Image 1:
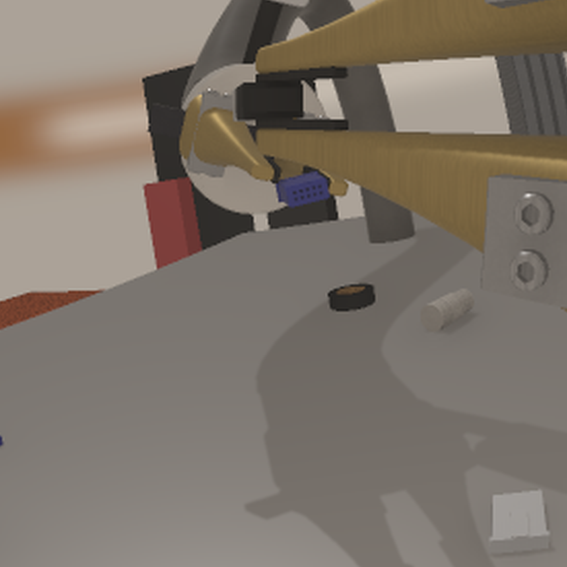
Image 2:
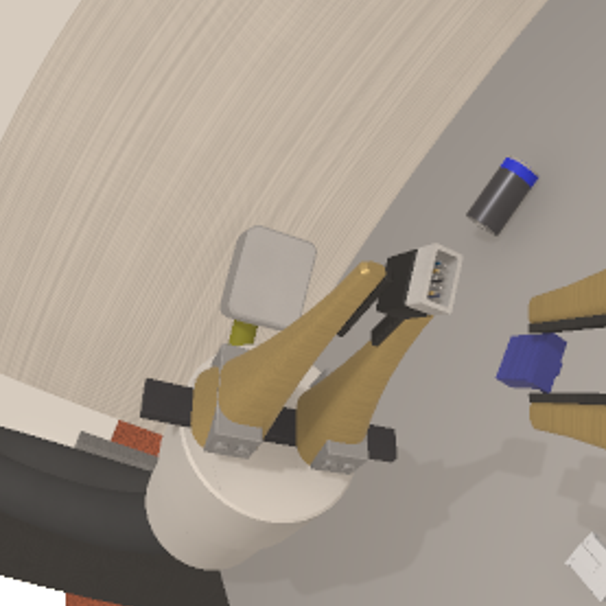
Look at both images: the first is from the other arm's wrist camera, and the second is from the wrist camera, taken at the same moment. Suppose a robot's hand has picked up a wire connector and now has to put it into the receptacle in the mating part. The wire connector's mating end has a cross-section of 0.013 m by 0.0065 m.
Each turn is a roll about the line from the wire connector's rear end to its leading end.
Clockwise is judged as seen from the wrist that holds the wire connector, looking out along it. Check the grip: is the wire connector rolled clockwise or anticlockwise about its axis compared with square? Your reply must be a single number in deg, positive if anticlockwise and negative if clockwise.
-25
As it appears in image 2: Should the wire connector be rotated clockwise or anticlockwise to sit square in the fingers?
anticlockwise
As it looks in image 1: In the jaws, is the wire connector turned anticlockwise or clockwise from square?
anticlockwise
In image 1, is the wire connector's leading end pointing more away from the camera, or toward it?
toward
